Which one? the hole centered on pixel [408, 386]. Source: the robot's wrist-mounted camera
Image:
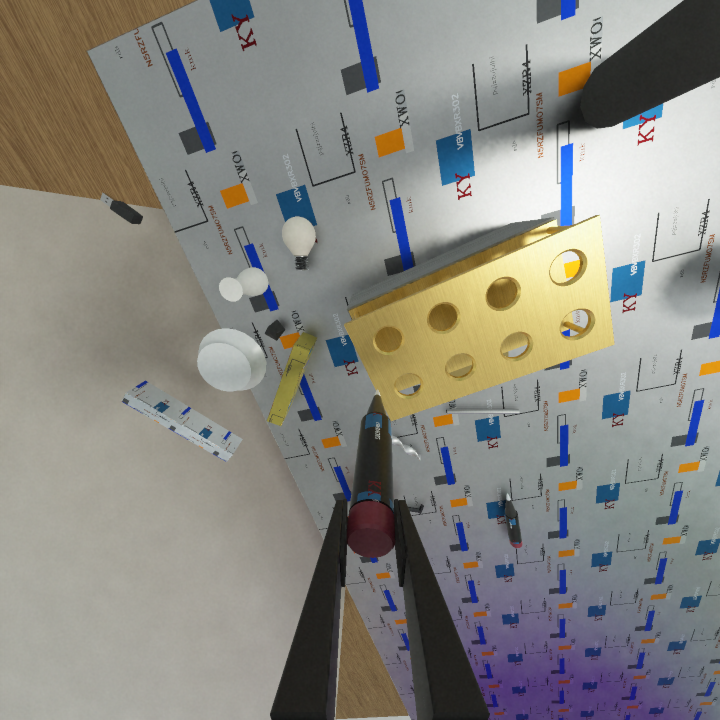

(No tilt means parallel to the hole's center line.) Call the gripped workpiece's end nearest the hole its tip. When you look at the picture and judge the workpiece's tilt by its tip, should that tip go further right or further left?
The tip should go further left.
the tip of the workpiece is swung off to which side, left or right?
right
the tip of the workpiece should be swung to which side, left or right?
left
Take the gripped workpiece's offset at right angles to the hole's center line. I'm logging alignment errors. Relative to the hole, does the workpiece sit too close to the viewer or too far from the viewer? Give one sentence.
It sits too close to the viewer.
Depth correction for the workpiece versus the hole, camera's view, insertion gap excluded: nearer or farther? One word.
farther
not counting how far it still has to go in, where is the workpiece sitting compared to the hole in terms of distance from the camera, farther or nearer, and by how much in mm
nearer, 6 mm
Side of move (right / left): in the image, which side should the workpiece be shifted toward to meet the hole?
Right
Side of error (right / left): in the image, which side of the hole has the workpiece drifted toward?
Left
